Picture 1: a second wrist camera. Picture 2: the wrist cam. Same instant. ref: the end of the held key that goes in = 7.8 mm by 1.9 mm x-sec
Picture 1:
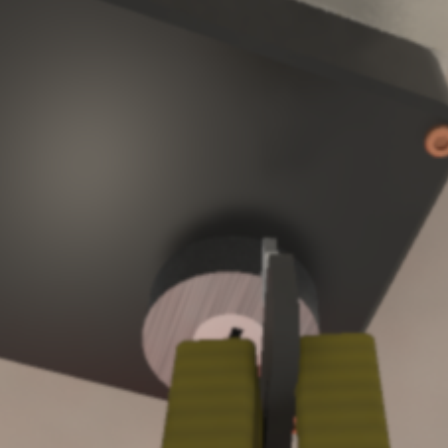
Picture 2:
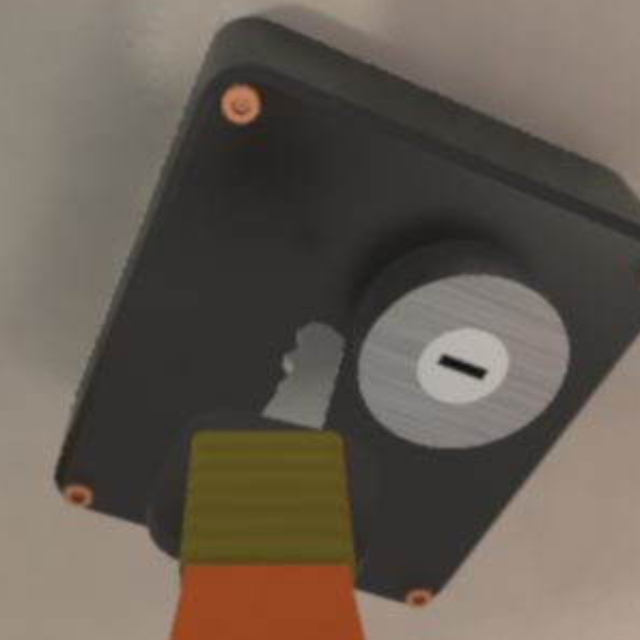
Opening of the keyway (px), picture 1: (231, 344)
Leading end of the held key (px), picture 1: (268, 247)
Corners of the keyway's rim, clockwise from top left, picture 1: (232, 326), (244, 329), (230, 361), (218, 358)
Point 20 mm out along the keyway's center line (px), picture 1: (225, 427)
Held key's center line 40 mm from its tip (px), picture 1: (277, 377)
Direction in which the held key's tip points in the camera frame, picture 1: [-0.04, -0.36, 0.93]
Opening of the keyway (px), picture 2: (462, 367)
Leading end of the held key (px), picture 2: (320, 329)
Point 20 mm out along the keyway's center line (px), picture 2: (489, 452)
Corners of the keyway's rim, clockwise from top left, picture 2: (442, 353), (489, 370), (482, 380), (436, 363)
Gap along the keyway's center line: 2.1 mm
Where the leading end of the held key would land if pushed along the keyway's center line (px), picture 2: (319, 321)
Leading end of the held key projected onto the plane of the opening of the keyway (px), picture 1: (268, 239)
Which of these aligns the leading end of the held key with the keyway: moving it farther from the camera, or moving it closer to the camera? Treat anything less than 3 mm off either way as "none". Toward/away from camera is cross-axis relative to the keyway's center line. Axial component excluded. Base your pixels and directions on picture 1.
Farther
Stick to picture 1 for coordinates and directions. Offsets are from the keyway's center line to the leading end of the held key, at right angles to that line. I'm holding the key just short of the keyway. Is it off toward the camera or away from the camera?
It's off toward the camera.
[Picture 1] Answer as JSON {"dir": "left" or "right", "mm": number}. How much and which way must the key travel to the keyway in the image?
{"dir": "left", "mm": 5.6}
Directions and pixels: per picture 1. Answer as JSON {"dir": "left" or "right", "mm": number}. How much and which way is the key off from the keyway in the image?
{"dir": "right", "mm": 5.6}
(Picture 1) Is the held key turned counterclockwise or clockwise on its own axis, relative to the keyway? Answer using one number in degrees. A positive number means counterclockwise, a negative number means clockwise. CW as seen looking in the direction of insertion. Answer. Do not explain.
16
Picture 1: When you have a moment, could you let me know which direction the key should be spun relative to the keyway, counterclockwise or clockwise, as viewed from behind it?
Clockwise
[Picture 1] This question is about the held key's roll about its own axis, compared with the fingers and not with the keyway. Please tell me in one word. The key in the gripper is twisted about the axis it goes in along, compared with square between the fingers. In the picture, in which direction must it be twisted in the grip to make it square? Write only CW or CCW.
CCW
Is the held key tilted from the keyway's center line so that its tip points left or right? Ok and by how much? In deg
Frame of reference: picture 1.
Left, 1 degree
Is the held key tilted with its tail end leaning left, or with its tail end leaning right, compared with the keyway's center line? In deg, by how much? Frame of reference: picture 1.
Right, 1 degree
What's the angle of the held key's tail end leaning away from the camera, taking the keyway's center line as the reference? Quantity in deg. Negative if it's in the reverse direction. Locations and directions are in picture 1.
-12
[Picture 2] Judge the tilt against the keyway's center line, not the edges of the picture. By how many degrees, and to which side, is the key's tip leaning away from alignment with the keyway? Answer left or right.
11 degrees, right
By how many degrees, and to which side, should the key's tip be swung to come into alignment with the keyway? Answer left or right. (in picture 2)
11 degrees, left
